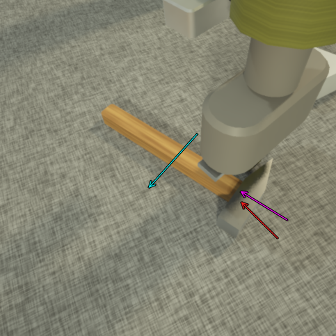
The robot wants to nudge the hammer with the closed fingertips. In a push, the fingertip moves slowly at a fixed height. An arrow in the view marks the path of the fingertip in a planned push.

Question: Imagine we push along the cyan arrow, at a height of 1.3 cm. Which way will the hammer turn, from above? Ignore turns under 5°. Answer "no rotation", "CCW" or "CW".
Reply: CCW
